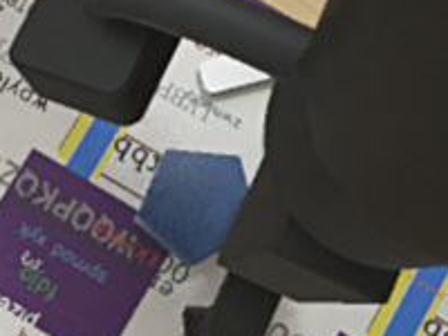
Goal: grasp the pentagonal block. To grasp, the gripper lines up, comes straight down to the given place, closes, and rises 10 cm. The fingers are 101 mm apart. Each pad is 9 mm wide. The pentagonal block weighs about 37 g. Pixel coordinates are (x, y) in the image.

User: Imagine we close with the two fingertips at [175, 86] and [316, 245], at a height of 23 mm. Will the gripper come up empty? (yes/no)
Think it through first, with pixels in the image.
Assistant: Way in: clear.
Between the pads: nothing. They close 5 mm short of it.
Answer: yes
